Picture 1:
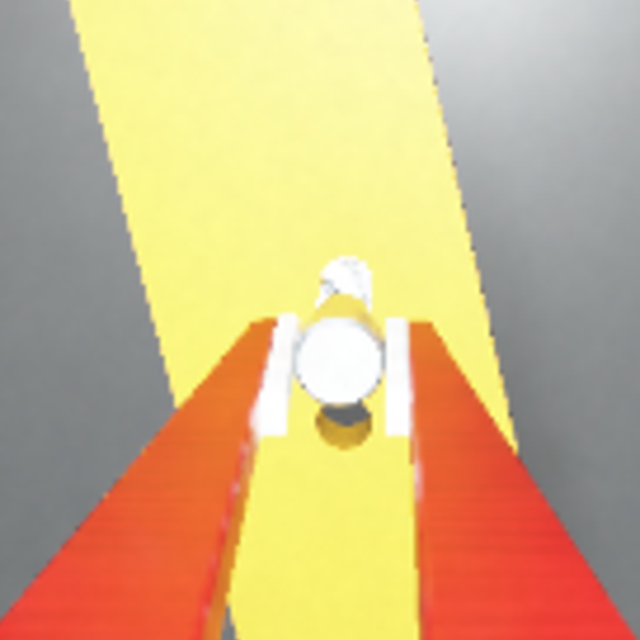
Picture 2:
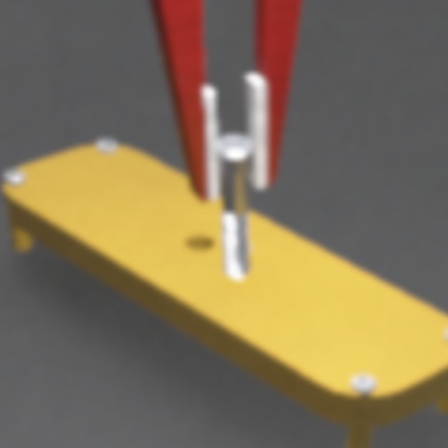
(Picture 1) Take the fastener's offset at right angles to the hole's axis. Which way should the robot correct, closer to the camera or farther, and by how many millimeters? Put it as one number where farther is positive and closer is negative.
+18.2 mm
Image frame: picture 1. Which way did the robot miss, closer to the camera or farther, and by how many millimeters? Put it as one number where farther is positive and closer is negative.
-18.2 mm
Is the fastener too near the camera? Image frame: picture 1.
Yes
